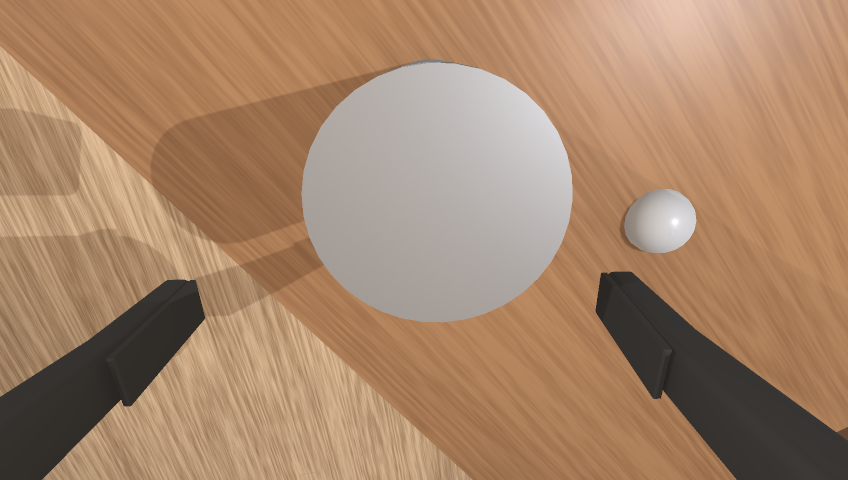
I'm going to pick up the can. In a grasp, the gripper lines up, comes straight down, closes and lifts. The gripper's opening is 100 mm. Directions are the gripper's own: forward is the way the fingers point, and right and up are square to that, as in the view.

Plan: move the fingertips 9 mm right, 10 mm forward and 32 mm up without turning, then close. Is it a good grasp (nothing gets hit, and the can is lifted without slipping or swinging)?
Yes.
